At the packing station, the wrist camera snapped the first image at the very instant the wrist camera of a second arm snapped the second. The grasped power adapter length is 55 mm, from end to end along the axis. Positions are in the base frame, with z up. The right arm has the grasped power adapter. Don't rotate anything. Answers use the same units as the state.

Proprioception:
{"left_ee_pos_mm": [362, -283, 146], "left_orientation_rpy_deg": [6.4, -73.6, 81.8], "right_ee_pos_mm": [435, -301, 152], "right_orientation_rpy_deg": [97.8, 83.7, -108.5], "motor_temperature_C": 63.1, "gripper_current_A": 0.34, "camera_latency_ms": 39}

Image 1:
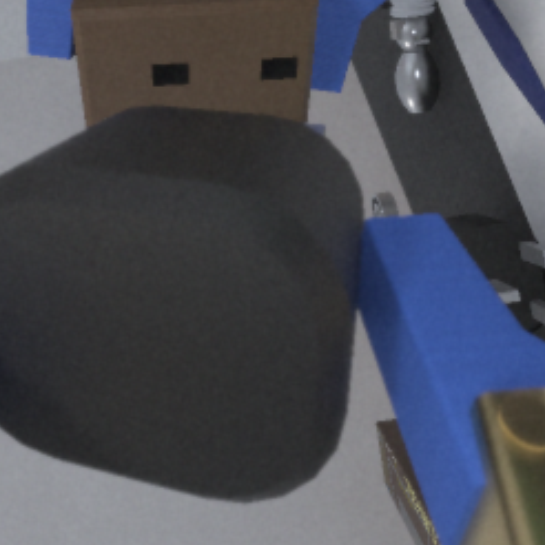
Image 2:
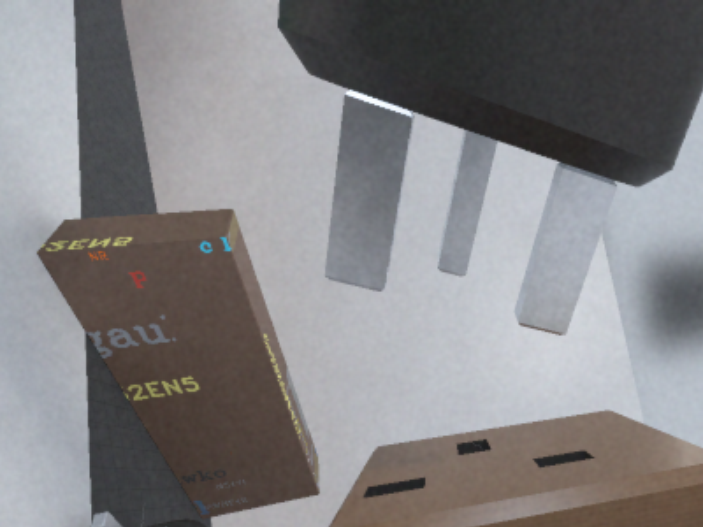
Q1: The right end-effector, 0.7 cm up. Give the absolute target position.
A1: [435, -301, 159]
